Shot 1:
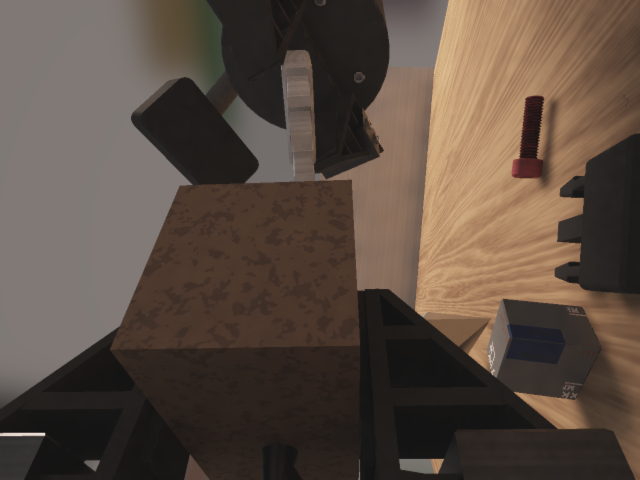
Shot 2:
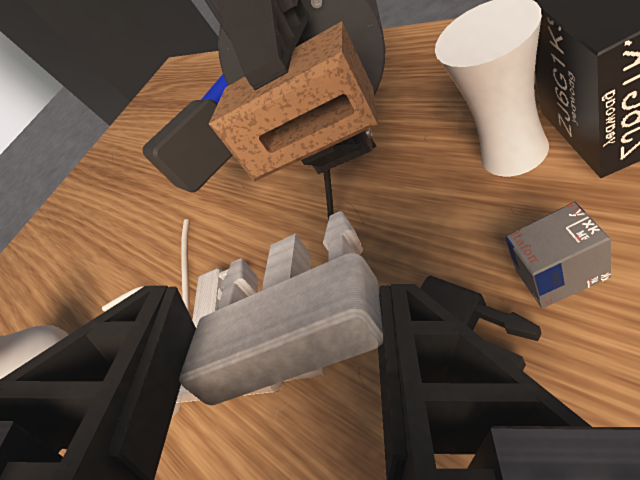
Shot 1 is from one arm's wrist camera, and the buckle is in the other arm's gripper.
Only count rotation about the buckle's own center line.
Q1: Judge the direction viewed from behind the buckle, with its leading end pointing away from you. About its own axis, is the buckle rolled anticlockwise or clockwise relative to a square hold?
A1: anticlockwise
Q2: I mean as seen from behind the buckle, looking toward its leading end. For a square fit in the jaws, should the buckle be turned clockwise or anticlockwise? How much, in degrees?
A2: clockwise, 28 degrees
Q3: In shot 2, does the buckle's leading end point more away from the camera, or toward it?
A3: away
